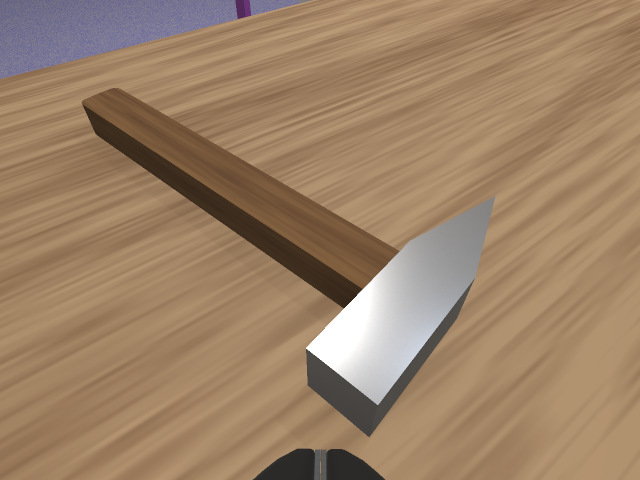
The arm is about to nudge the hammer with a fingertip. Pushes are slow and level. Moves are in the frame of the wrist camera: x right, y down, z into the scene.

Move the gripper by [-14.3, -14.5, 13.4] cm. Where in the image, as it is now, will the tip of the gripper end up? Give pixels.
[88, 112]

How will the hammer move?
It slides along with almost no turn.

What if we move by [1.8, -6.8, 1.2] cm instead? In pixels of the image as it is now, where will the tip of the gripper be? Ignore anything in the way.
[375, 236]
